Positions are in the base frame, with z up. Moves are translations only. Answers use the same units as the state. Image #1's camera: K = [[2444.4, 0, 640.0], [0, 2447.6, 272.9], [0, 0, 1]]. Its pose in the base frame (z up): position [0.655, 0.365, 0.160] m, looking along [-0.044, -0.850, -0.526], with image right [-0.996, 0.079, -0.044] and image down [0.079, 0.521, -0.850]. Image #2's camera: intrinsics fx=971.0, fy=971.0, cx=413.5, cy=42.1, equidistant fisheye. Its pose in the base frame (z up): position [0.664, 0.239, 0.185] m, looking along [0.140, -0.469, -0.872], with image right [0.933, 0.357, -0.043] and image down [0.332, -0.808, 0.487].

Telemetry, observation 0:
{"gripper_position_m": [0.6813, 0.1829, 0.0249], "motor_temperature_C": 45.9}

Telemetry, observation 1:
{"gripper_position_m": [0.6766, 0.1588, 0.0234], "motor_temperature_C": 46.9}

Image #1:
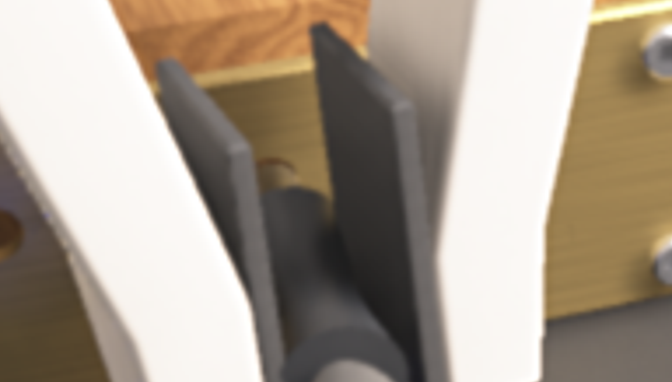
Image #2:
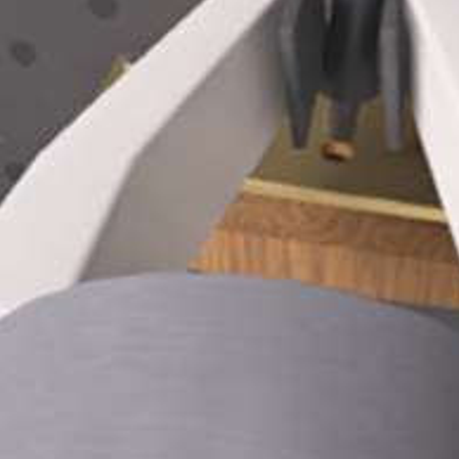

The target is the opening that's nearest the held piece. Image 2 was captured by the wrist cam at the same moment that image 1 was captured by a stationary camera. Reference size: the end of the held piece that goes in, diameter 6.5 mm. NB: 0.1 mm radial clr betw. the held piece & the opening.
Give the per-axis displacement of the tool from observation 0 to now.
[-0.0047, -0.0241, -0.0015]
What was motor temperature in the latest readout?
46.9 C
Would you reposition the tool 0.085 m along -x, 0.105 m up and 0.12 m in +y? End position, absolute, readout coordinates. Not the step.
[0.5916, 0.2788, 0.1284]
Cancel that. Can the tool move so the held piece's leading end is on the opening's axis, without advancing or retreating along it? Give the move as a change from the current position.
[-0.0006, -0.0001, -0.0031]
